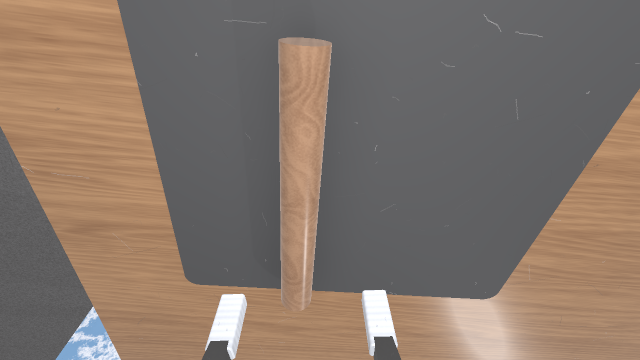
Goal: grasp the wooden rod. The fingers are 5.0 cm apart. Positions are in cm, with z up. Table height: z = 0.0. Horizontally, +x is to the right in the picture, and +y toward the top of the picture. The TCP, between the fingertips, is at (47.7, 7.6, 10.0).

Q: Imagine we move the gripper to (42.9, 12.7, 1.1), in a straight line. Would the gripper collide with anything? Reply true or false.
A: true

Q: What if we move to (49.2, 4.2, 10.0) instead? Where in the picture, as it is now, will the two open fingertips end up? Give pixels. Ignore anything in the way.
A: (286, 340) and (387, 337)

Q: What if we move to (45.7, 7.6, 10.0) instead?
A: (200, 299) and (315, 295)
